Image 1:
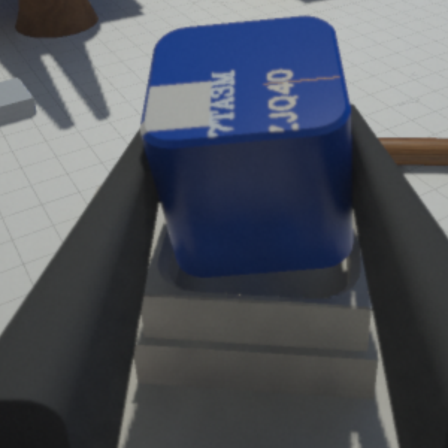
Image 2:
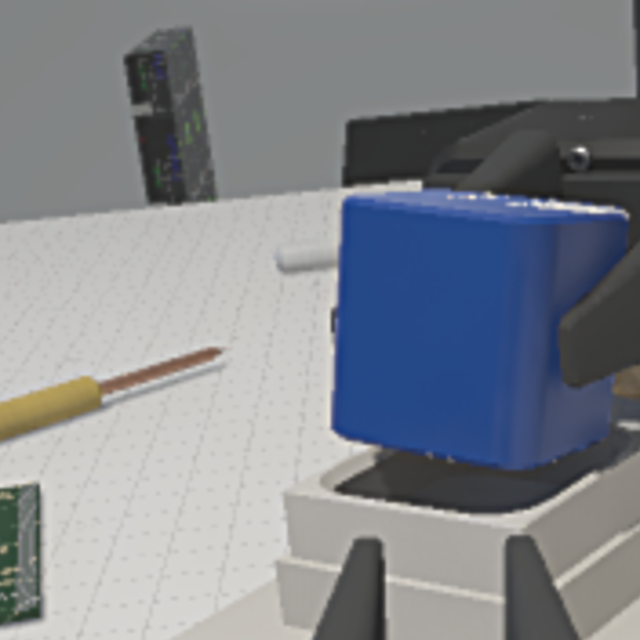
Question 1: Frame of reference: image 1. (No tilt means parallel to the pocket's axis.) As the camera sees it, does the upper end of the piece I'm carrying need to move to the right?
Yes
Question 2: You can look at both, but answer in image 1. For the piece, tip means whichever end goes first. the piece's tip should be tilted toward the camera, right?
yes
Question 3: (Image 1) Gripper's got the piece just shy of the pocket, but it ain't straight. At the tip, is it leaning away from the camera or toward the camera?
Away
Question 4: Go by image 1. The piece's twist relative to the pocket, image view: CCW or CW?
CCW
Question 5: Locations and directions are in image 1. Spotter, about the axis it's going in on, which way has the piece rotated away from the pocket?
Counterclockwise
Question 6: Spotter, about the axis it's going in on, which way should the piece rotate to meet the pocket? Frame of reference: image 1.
Clockwise
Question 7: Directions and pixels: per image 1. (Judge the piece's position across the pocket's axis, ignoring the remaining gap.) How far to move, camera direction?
1 mm toward the camera.
